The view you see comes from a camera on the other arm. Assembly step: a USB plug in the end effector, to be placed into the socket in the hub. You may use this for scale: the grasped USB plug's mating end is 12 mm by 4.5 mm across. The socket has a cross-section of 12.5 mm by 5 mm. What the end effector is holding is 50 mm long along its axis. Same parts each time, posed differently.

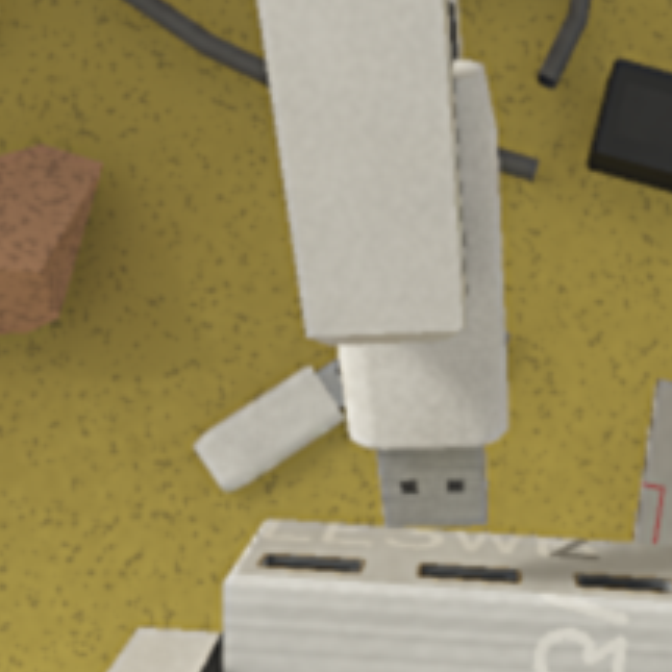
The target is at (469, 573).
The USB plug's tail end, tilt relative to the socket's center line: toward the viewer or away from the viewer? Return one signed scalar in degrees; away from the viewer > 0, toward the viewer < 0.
-16.9
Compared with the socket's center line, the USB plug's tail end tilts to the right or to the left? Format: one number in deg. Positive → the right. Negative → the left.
-6.4
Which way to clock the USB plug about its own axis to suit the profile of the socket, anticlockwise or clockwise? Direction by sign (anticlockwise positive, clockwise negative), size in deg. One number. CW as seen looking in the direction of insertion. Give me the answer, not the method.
1.0
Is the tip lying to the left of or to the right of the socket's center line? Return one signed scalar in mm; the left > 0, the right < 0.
4
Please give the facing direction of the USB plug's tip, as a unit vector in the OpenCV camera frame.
[0.05, 0.84, 0.54]

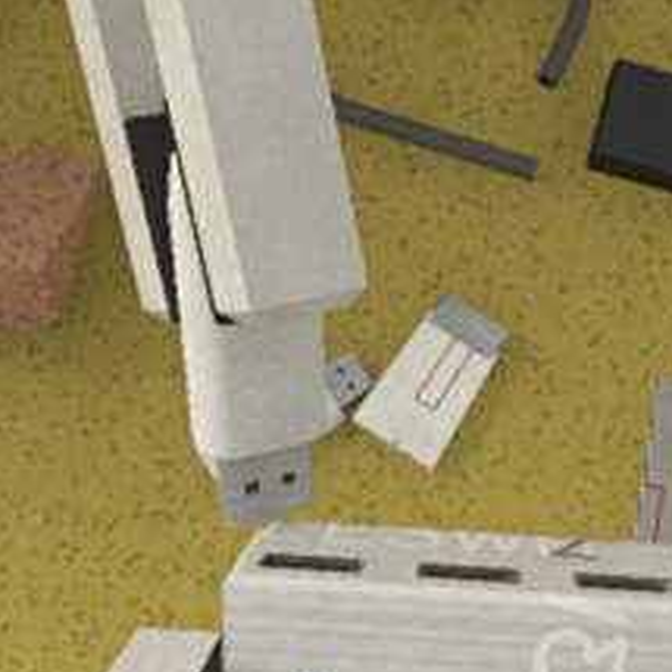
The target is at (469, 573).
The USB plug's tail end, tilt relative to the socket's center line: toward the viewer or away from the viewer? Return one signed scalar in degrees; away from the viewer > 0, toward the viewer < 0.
-15.8
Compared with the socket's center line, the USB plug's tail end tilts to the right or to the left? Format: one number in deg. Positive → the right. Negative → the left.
-2.5
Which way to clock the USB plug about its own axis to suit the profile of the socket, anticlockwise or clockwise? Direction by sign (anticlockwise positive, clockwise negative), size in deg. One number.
-32.8
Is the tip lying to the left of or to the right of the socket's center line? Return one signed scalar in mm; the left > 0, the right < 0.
27
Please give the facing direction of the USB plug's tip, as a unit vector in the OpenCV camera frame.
[-0.05, 0.85, 0.53]

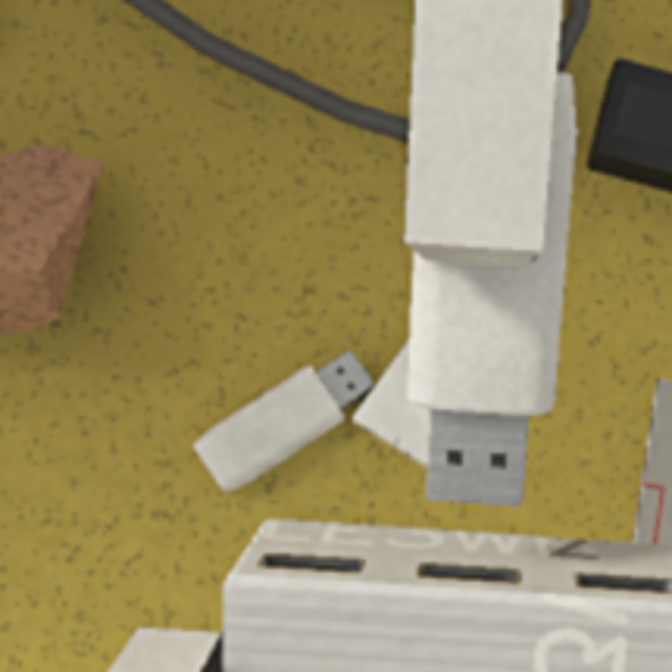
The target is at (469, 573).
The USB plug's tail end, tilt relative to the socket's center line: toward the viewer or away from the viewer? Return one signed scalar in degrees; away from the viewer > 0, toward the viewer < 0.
0.0
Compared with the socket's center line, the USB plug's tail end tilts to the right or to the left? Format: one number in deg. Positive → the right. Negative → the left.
0.0
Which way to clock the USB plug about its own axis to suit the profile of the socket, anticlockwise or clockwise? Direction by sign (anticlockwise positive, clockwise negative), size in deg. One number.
0.0
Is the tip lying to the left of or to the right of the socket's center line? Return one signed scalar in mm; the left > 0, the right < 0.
0
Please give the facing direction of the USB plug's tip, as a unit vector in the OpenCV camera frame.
[-0.07, 0.96, 0.27]

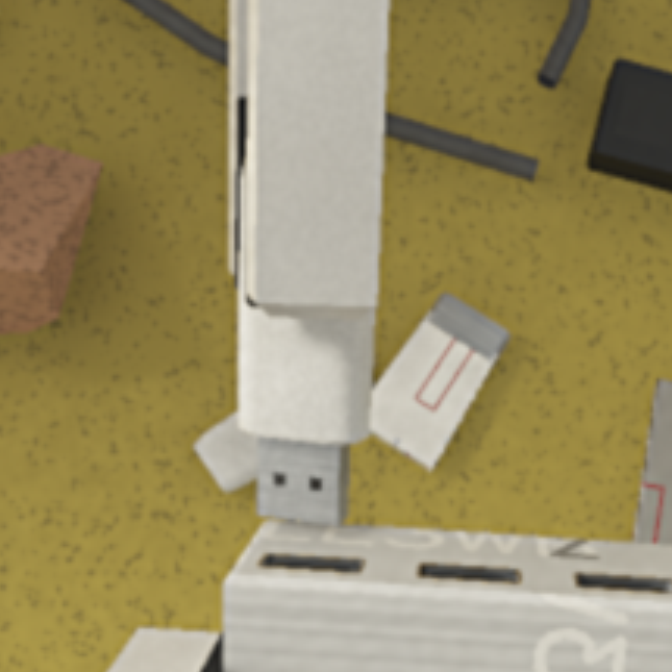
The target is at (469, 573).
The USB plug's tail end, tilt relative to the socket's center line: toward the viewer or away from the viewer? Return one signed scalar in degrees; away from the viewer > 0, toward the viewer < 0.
0.0
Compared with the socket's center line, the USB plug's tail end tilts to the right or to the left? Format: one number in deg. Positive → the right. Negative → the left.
0.0
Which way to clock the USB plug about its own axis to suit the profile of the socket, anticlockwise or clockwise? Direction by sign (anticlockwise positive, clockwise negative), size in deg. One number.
12.0
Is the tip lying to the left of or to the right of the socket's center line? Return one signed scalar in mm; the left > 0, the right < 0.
22
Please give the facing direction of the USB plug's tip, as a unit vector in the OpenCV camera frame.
[-0.07, 0.96, 0.27]

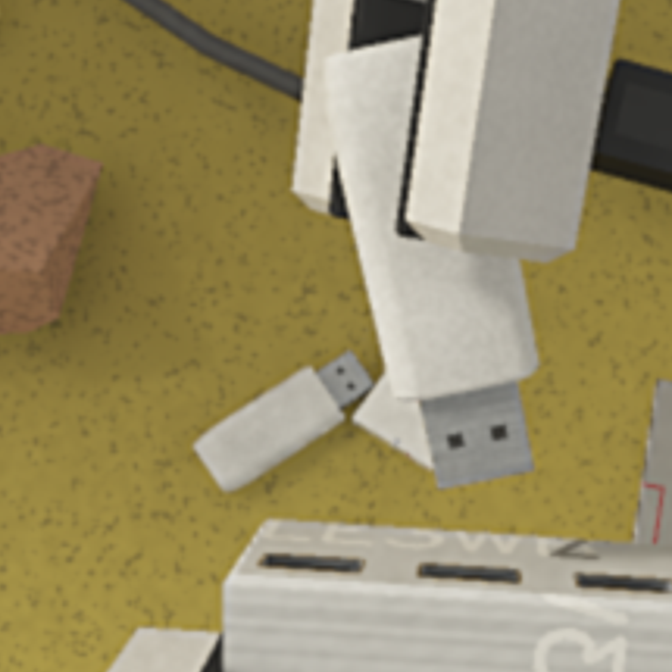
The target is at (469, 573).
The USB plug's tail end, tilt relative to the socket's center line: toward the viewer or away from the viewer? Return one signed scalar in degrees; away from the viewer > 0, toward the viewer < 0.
-4.1
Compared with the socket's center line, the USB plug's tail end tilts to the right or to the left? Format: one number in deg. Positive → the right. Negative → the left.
-15.1
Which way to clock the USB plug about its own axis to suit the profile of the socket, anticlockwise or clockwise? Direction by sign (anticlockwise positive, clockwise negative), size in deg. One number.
-1.5
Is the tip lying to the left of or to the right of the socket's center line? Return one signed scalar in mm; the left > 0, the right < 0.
-1
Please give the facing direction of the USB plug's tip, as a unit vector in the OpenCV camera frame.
[0.20, 0.92, 0.33]

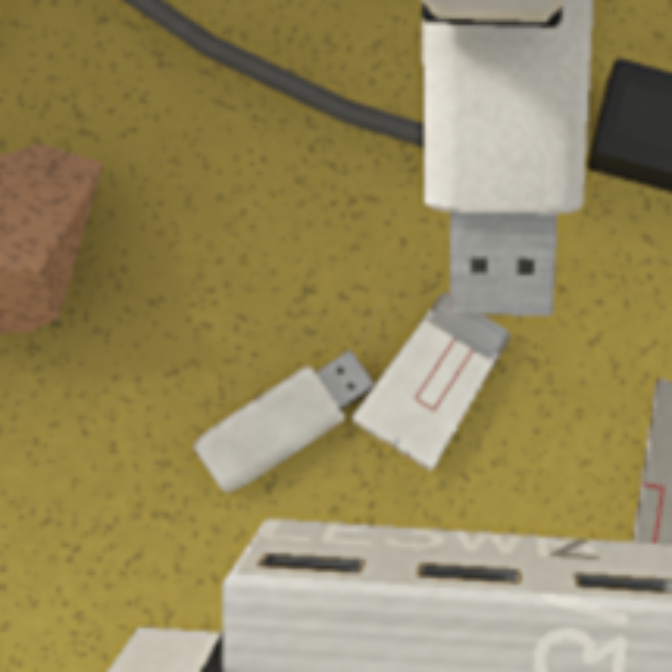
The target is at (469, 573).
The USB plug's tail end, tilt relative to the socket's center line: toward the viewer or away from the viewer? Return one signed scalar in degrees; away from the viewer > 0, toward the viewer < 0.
-7.1
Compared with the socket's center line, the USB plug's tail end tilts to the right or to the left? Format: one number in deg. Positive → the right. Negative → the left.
-2.6
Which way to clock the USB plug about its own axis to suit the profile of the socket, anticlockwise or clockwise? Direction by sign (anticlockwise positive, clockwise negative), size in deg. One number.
0.0
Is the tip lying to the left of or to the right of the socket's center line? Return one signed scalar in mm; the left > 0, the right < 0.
-2
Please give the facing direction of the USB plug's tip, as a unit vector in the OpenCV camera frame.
[-0.02, 0.92, 0.39]

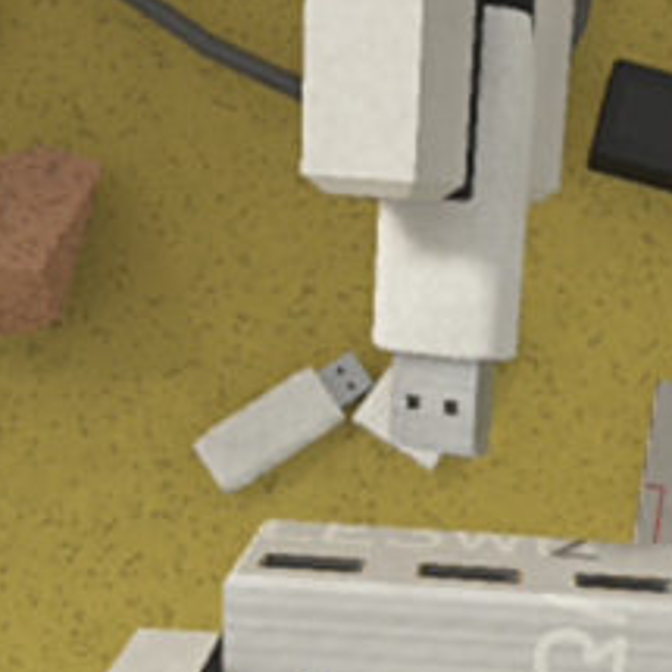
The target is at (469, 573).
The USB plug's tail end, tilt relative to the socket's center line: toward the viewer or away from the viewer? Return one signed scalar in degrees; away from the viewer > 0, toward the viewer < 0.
3.2
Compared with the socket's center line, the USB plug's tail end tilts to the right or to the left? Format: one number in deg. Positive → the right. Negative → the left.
0.1
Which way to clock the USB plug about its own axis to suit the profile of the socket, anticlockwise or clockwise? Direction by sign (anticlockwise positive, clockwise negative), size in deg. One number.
27.2
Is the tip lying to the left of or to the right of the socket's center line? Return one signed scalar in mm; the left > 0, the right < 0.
5
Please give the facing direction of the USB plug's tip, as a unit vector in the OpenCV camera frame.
[-0.07, 0.97, 0.22]

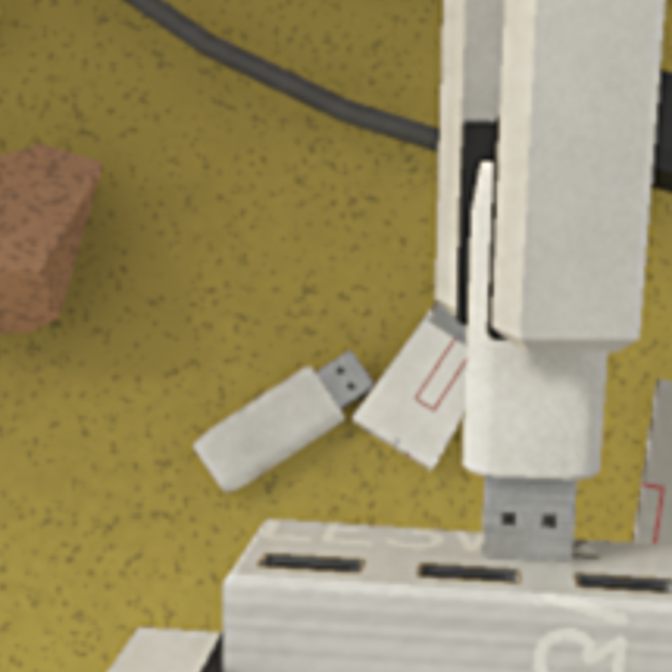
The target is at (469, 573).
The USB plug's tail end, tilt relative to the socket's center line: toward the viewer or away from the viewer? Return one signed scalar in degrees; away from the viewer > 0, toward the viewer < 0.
0.0
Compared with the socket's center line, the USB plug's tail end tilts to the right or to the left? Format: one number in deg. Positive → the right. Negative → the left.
-1.5
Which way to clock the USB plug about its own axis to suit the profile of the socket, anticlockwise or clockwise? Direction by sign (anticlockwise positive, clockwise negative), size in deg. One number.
0.9
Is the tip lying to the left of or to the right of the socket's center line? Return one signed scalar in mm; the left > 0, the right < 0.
-7
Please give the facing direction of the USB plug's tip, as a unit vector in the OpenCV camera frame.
[-0.04, 0.96, 0.27]
